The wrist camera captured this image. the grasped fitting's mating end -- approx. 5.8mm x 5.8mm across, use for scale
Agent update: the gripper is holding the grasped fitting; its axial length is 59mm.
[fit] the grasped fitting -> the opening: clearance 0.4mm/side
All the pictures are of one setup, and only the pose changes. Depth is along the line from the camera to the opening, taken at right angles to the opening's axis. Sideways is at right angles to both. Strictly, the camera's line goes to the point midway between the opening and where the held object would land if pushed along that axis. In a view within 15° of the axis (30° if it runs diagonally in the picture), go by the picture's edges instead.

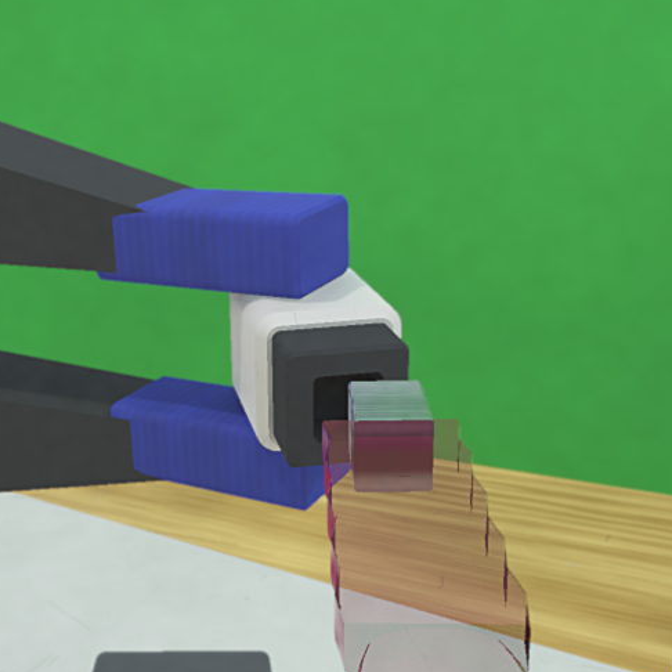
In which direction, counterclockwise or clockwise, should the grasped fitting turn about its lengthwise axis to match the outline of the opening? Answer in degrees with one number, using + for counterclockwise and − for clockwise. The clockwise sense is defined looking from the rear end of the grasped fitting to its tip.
0
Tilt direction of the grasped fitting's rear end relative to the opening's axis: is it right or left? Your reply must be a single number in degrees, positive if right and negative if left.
-12
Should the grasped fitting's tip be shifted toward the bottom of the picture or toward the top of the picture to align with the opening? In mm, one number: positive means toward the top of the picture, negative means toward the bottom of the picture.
-4

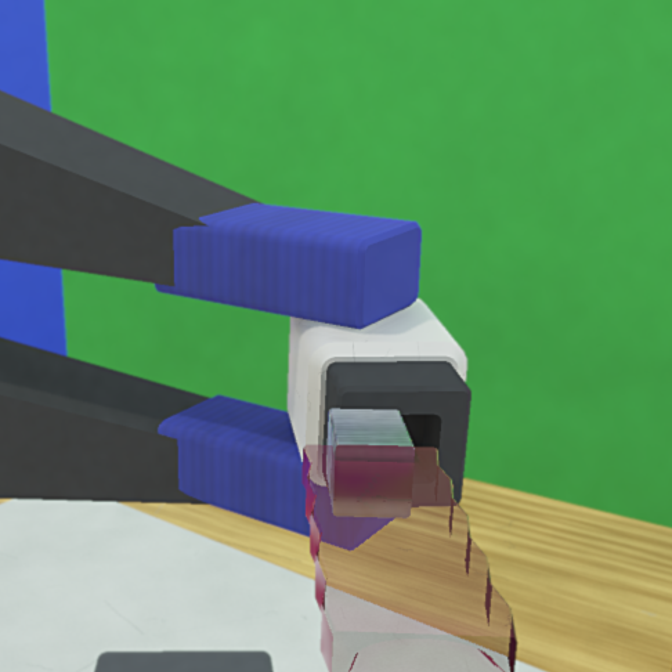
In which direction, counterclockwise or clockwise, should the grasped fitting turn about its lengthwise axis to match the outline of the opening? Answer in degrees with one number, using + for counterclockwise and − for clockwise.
0
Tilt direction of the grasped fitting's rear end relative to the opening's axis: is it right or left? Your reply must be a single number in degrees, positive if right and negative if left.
-2
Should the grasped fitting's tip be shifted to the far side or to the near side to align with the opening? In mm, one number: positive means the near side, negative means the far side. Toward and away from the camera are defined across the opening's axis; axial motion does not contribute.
-4

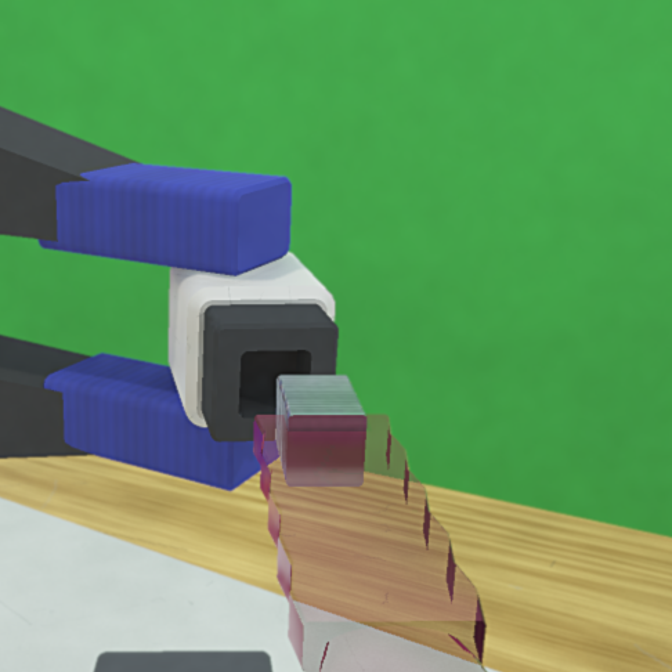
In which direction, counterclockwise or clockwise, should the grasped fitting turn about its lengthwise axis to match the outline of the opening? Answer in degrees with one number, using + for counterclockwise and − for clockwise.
-1
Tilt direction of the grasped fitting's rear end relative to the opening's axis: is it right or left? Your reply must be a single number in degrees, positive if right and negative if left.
-5
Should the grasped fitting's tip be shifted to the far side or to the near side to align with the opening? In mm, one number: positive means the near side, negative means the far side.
-1

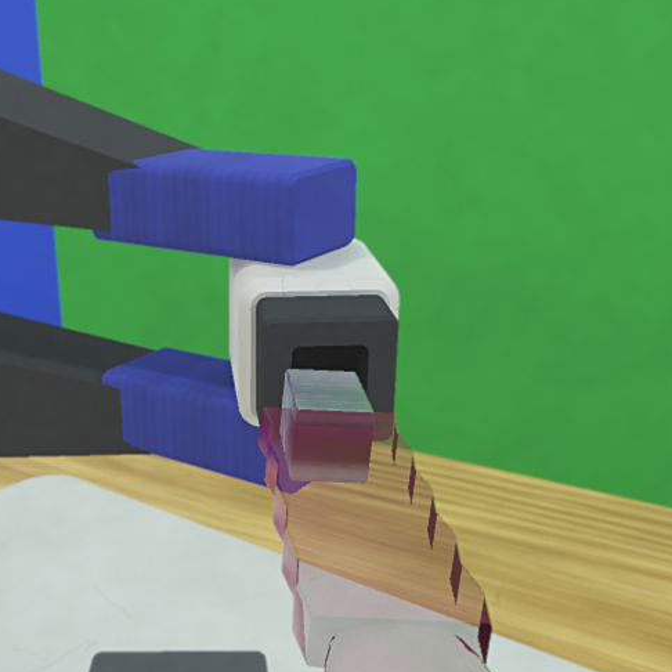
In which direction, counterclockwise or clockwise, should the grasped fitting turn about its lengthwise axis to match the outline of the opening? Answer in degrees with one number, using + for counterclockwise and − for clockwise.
4
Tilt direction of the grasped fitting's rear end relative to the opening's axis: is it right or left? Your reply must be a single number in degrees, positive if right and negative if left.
-1
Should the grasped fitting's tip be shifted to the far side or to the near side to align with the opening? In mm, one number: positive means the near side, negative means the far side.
-1

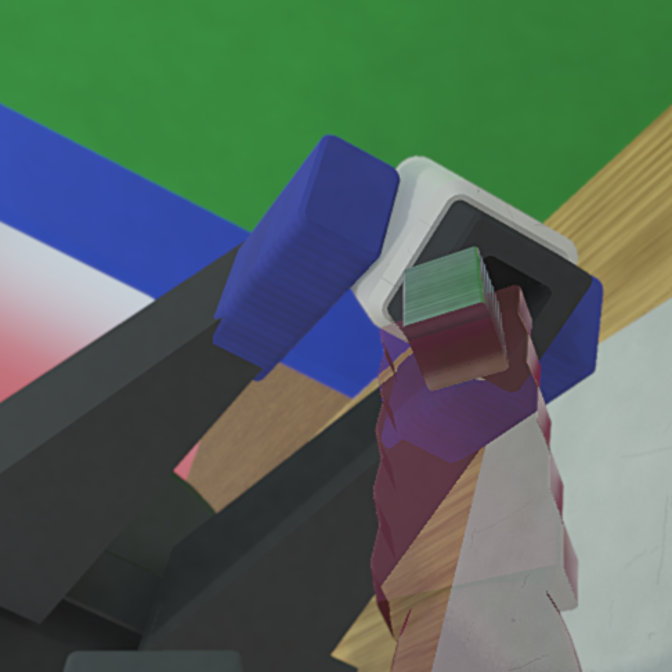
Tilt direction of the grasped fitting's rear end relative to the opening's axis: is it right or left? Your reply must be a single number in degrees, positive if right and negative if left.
-11
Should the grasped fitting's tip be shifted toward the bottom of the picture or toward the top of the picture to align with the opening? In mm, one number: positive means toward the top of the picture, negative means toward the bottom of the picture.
-3

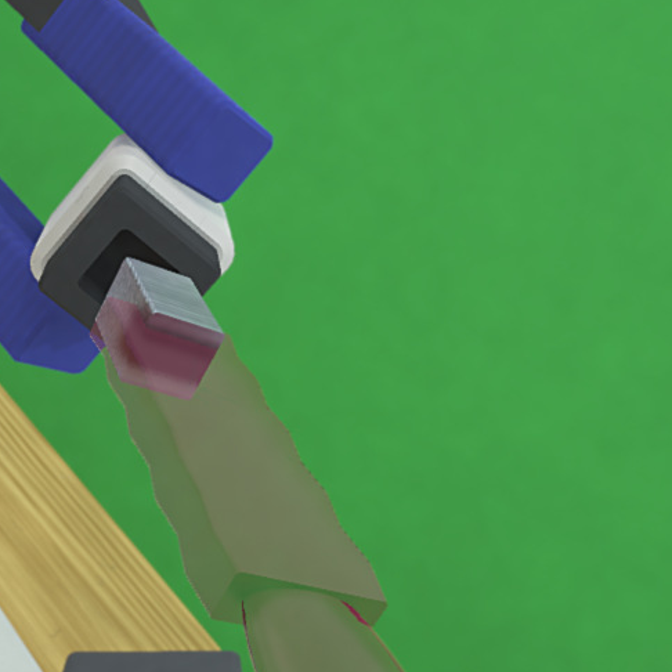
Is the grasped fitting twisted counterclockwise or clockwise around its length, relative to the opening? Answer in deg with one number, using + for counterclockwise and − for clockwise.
15
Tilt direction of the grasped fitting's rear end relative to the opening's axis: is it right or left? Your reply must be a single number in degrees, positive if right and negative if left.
15
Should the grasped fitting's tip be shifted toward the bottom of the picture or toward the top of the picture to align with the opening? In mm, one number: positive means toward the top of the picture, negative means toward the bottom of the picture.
-1

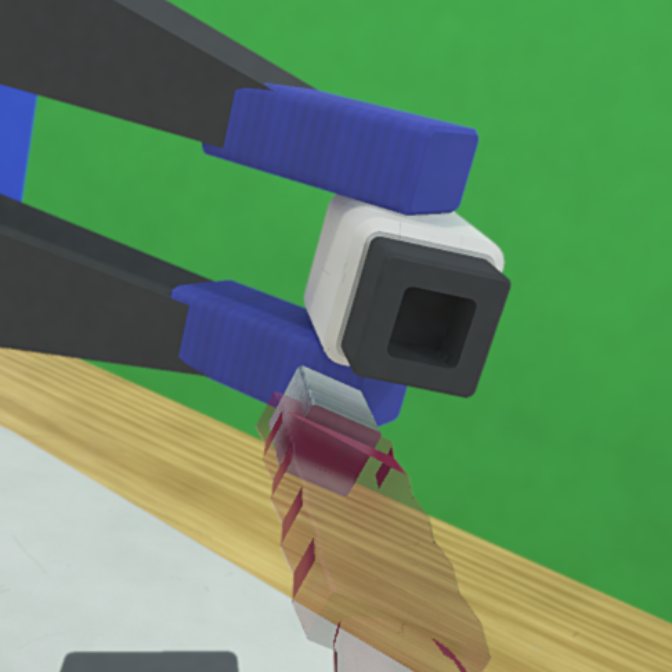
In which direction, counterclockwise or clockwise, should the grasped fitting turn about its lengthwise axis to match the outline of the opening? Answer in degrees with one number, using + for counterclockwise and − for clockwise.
12
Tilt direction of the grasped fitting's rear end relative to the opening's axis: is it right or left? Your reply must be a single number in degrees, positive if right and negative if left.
0

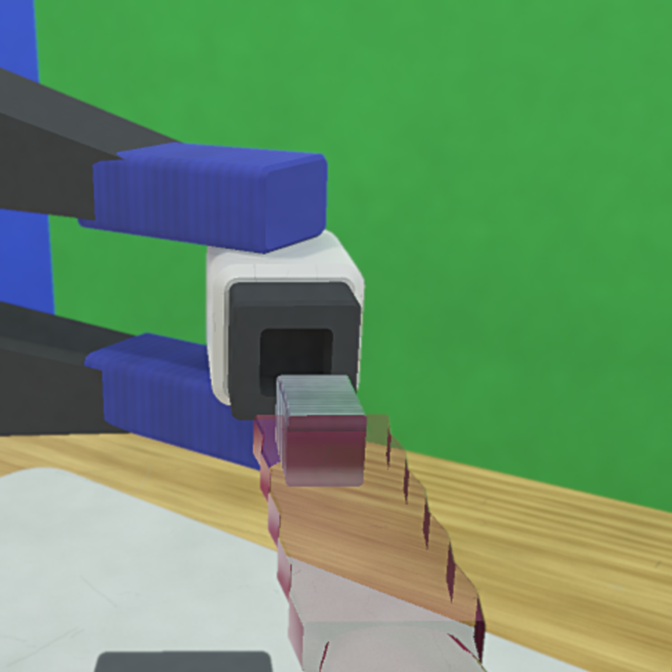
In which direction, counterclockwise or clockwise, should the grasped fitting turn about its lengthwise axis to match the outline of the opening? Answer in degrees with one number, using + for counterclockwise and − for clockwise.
0
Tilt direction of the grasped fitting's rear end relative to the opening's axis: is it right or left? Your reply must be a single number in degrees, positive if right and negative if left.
0
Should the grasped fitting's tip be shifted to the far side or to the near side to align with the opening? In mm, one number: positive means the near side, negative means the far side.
0
